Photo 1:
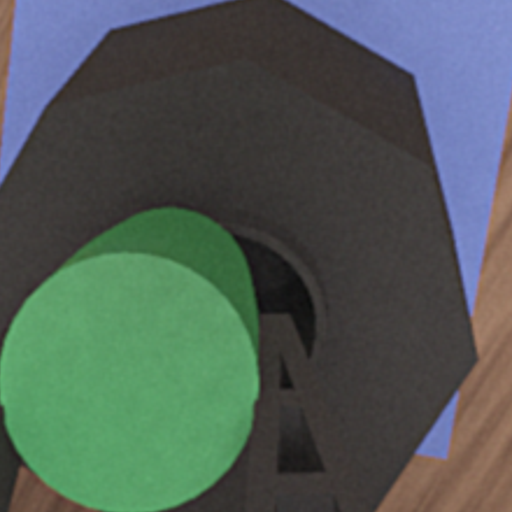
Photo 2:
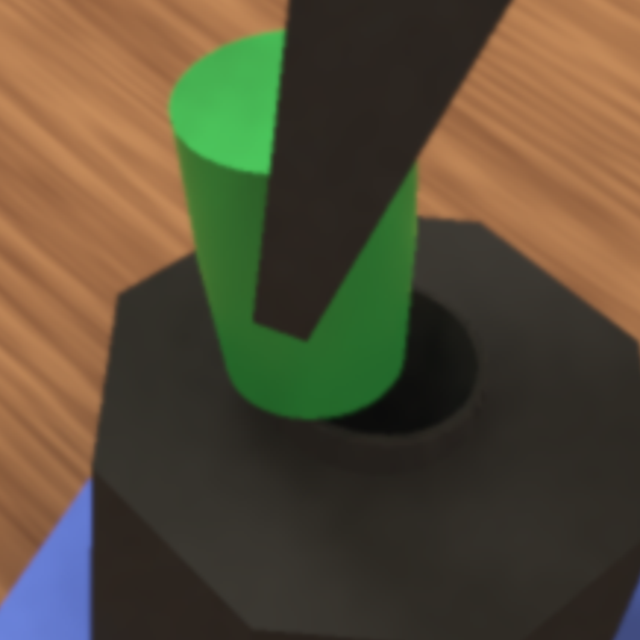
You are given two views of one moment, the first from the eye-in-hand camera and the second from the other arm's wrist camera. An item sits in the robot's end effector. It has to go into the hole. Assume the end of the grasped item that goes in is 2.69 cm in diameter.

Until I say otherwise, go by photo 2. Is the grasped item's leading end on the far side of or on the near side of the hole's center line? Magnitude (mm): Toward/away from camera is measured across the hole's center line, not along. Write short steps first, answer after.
Photo 2: leading end at [314, 354], hole at [375, 354]
Photo 1: leading end at [169, 289], hole at [221, 323]
Let g be the gap along the axis, d the offset away from photo 2's camera, and s the offset to the right in photo 2
s ≈ -7.8 mm
In photo 2 it looks -1.5 mm out along the axis: 0.68 g + 0.74 d + 0.02 s = -1.5
In photo 1 it looks -8.1 mm across the axis (right is positive): 0.94 d + 0.35 s = -8.1
Solving: g = 4.2 mm, d = -5.7 mm
=> near side, 5.7 mm

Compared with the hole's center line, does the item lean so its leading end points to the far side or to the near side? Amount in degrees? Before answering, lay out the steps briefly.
Leading end at [314, 354]
10 mm back along its center line: [310, 296]
If it were straight, that would be at [323, 300]
The difference has a component of 3.1 px to the far side
At about 5.75 px/mm, that's 3.1 / 5.75 = 0.5 mm
Its back end leans asin(0.5 / 10) = 3° that way, so its leading end points to the near side
=> near side, 3°

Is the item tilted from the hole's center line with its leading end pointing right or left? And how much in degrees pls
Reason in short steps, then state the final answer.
Leading end at [314, 354]
10 mm back along its center line: [310, 296]
If it were straight, that would be at [323, 300]
The difference has a component of 13.7 px left
At about 7.99 px/mm, that's 13.7 / 7.99 = 1.7 mm
Its back end leans asin(1.7 / 10) = 10° that way, so its leading end points right
=> right, 10°
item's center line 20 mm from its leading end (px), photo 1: [151, 330]
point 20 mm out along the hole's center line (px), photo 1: [205, 394]
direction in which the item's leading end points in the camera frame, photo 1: [0.04, 0.00, 1.00]
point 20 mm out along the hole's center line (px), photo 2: [396, 247]
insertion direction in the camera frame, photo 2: [-0.07, 0.69, 0.72]
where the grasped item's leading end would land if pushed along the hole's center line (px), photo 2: [311, 376]
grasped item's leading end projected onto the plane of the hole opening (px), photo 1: [173, 277]

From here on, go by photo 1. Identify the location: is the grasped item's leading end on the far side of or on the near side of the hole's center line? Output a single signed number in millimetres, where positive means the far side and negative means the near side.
-4.9

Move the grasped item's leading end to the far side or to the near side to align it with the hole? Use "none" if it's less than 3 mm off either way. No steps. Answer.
far side
